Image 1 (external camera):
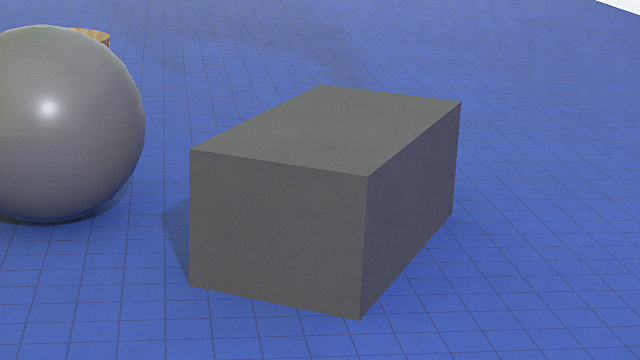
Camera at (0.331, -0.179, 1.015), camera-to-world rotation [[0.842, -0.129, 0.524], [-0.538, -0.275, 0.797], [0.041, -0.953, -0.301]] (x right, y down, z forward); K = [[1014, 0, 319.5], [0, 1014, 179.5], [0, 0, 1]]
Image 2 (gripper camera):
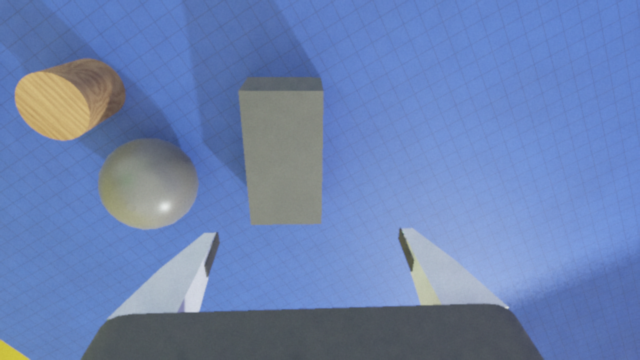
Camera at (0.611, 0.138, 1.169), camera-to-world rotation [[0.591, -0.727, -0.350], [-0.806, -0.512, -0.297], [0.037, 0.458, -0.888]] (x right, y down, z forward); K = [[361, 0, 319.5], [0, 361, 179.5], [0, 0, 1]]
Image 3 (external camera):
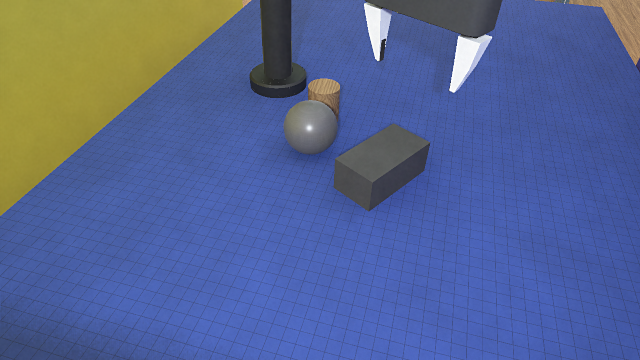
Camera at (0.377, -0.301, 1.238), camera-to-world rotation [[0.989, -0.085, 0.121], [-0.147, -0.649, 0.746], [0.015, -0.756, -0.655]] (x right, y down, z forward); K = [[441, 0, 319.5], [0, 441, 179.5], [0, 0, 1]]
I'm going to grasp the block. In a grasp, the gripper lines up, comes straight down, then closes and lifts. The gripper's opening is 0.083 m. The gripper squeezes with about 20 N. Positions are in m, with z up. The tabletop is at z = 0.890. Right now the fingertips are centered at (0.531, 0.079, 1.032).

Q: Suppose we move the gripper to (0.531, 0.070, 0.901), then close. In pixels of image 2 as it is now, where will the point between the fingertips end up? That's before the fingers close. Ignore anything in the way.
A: (316, 142)

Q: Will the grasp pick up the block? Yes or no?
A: No

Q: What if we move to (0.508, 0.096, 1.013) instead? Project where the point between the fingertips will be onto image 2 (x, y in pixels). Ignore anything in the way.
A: (256, 228)

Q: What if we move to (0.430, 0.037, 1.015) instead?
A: (270, 356)
